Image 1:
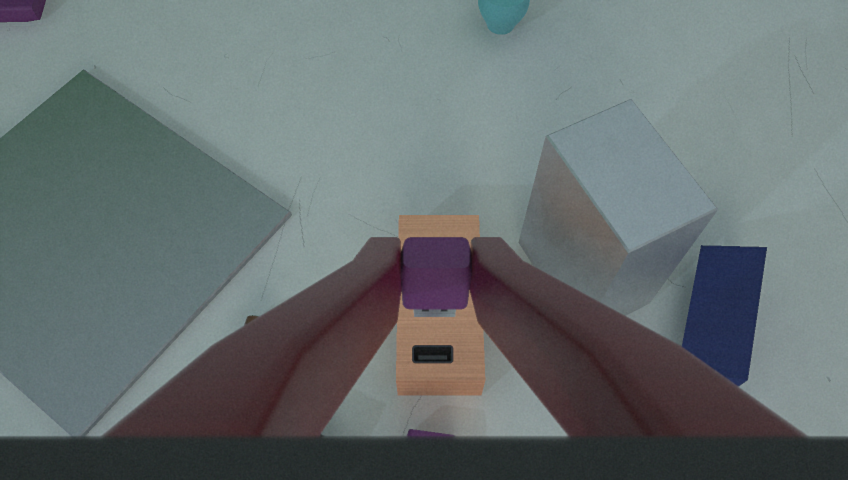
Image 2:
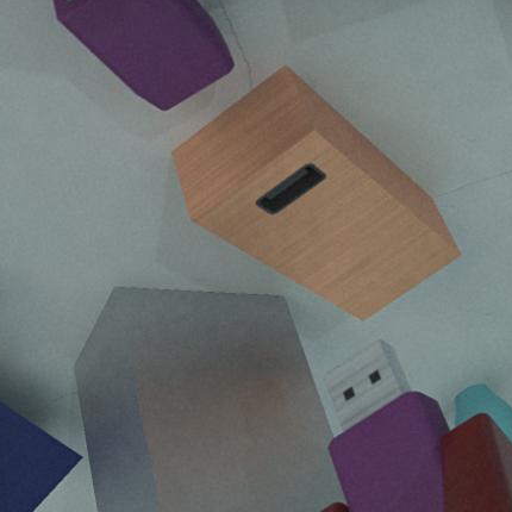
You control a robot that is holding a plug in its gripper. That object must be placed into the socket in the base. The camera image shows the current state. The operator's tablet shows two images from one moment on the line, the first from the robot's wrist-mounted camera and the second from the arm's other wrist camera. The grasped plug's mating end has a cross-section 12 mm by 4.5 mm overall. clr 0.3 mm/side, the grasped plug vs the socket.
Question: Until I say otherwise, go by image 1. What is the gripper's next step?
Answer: It's lined up and straight, so push it straight in.
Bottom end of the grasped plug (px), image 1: (434,310)
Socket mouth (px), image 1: (432,354)
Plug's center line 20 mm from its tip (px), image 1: (435,282)
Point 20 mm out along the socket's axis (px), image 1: (433,334)
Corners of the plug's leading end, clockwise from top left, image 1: (413,302), (454,302), (455,317), (413,317)
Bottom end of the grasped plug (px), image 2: (357,360)
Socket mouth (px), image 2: (291,189)
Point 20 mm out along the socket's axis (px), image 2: (321,268)
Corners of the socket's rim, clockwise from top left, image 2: (257,202), (309,165), (323,176), (273,212)
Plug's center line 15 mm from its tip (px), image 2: (388,438)
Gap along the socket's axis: 40.1 mm
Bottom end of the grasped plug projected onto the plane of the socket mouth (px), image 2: (291,190)
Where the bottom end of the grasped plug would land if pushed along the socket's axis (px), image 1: (433,353)

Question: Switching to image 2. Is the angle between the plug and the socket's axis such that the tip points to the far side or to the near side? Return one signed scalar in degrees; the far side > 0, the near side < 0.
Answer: 0
